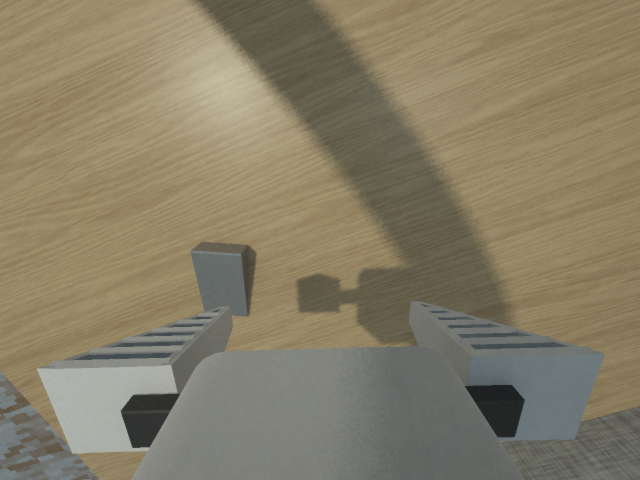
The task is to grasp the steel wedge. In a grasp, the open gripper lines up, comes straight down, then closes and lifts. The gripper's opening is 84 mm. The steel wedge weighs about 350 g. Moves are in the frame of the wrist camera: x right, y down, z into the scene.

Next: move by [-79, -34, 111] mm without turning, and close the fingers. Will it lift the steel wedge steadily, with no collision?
No

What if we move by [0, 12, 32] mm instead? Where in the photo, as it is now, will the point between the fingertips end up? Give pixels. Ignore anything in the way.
[320, 318]

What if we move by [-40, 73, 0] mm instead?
[236, 469]

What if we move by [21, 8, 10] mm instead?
[362, 324]

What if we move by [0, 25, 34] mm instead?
[320, 340]

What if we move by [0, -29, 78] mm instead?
[320, 248]

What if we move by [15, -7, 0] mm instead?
[352, 299]

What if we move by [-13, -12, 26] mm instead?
[297, 281]

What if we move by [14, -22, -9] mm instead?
[353, 269]
